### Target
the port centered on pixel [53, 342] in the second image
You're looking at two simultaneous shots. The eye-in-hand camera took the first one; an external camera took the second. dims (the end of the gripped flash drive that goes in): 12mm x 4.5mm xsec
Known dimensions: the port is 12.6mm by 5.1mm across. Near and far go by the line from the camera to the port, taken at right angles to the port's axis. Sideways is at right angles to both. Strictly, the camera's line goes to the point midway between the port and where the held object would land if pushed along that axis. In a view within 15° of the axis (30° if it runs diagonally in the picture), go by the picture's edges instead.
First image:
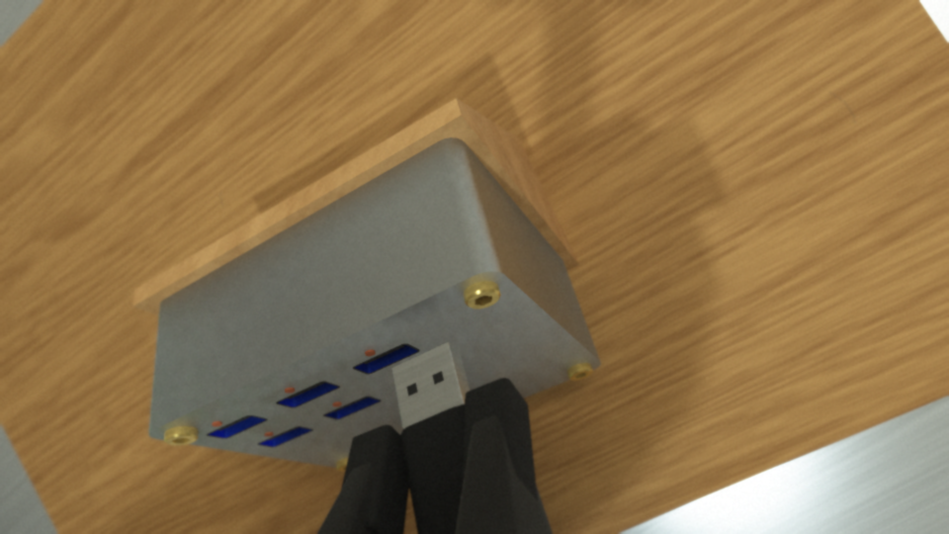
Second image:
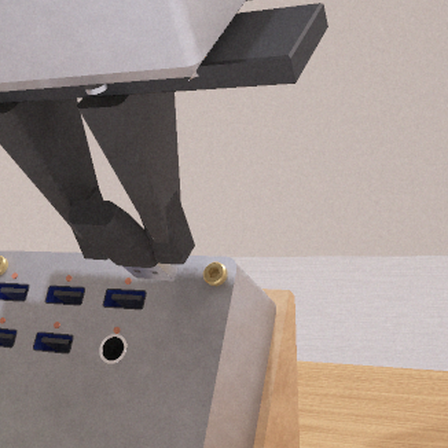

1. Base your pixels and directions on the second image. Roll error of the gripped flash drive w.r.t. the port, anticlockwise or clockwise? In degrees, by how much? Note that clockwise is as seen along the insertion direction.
2 deg clockwise
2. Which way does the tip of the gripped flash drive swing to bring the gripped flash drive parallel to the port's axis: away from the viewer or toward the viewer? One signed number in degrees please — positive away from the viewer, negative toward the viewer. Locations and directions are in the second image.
-2
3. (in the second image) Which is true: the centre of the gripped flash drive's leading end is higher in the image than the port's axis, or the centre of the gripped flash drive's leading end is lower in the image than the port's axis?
higher
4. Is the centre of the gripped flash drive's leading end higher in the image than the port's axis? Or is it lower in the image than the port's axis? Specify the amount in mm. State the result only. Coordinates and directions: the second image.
33.1 mm higher
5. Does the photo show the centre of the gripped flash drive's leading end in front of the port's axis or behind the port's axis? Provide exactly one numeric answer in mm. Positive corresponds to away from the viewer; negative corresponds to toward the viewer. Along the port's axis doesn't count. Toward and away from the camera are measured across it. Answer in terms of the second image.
-19.7
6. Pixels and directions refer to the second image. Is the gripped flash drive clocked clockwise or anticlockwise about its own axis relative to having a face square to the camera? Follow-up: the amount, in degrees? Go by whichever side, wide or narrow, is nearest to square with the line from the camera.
33 deg anticlockwise
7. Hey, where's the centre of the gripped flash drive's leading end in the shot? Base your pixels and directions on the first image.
[425, 357]
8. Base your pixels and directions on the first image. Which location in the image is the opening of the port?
[352, 408]
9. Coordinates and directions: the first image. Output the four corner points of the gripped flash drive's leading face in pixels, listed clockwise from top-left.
[390, 367], [447, 340], [459, 348], [404, 373]
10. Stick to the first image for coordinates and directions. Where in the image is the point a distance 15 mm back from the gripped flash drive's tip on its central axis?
[443, 438]
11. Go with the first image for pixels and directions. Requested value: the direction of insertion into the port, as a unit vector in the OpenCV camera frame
[-0.22, -0.82, 0.52]
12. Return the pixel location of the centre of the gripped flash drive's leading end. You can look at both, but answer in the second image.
[156, 272]
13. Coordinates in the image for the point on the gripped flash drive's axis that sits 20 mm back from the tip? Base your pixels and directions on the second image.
[124, 242]
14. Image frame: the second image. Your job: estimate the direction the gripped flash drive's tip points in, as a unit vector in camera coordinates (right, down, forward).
[0.50, 0.40, 0.77]
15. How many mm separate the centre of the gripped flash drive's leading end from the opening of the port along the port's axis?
6.3 mm
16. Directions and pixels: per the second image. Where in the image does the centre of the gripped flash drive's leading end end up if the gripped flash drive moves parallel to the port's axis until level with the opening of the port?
[166, 280]
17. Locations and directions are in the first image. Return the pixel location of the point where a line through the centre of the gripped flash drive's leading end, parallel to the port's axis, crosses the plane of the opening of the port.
[419, 326]
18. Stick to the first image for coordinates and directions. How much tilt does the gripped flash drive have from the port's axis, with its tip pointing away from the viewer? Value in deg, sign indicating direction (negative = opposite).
1
